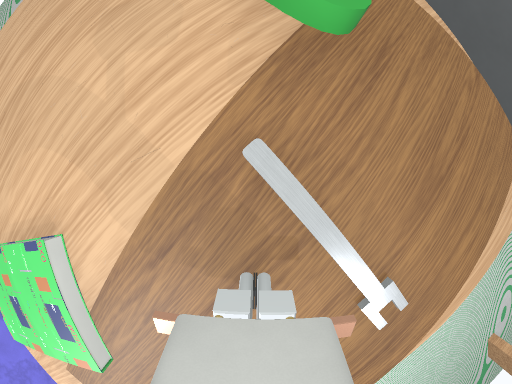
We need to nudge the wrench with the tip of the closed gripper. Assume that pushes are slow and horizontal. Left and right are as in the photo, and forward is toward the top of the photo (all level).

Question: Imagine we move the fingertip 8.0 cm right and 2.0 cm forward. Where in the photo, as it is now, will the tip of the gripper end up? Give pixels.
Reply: (369, 249)

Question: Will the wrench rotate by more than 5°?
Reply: No.
